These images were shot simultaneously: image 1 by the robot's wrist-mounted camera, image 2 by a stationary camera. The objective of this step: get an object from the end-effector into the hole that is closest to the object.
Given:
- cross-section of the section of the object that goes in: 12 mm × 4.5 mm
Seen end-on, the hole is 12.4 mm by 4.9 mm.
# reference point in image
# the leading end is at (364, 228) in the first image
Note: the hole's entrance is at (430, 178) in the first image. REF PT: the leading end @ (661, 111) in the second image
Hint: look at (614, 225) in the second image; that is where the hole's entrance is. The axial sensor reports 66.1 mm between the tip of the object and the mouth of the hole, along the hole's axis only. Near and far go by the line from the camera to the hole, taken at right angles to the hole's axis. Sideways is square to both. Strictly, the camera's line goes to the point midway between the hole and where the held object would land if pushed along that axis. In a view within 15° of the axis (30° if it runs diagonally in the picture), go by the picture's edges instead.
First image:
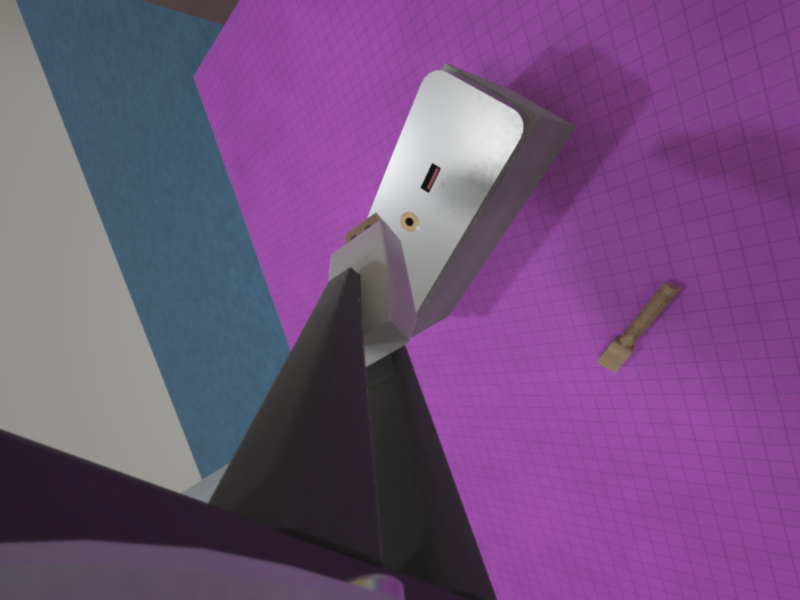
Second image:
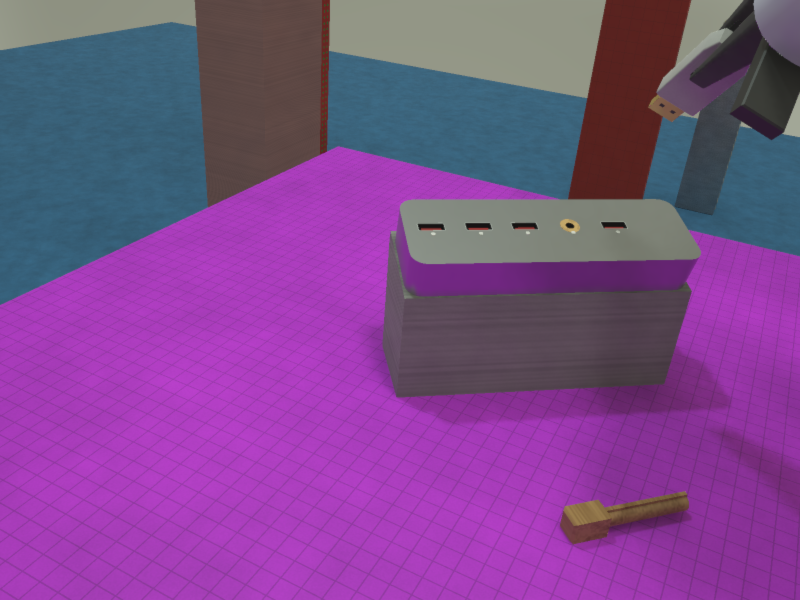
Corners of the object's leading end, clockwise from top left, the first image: (344, 234), (376, 211), (385, 222), (354, 244)
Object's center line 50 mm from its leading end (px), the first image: (371, 347)
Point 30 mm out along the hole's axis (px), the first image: (404, 191)
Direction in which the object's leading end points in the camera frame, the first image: [-0.09, -0.62, 0.78]
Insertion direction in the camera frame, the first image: [0.40, -0.44, 0.80]
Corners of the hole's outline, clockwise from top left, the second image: (600, 222), (624, 222), (627, 228), (603, 228)
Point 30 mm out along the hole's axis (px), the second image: (634, 175)
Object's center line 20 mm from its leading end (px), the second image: (689, 87)
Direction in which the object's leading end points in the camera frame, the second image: [-0.22, 0.23, 0.95]
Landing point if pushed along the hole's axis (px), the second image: (612, 230)
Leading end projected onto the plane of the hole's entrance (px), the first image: (434, 186)

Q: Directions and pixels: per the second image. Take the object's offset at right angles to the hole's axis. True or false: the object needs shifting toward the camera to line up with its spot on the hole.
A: False

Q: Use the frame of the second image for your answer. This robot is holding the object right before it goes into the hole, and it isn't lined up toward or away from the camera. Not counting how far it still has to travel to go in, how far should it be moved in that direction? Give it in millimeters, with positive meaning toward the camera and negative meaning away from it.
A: -4.1 mm

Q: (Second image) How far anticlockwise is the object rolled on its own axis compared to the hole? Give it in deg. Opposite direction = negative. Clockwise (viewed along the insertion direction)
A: -31

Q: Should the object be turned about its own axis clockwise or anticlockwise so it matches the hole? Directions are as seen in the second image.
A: Anticlockwise

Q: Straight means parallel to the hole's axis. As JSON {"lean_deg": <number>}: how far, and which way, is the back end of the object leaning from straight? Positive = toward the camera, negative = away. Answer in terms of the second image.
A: {"lean_deg": 25}

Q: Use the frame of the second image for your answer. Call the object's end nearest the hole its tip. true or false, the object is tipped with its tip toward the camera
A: false

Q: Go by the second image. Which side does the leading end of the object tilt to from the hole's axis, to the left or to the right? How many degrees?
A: Left, 18°

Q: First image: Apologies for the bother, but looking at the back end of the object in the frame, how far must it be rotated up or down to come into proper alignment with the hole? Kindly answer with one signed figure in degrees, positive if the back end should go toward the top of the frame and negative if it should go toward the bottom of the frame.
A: +23°

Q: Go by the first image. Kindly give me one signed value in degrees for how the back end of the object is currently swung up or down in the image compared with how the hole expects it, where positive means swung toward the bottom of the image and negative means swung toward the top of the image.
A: +23°

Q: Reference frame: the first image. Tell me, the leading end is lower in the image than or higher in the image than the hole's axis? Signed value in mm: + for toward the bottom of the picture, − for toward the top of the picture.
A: 4.1
